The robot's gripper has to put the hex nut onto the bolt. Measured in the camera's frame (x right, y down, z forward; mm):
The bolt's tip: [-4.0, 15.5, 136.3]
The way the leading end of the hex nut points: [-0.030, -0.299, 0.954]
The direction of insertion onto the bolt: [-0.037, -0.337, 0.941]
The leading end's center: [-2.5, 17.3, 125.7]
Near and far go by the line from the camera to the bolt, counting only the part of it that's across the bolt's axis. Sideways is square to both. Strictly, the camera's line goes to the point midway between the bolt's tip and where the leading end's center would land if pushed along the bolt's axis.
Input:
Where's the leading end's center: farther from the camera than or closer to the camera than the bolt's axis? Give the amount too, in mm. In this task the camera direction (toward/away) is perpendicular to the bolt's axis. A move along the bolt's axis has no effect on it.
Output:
Closer, 2 mm

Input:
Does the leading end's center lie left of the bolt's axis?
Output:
No

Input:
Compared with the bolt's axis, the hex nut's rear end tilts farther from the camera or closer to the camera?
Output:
Closer
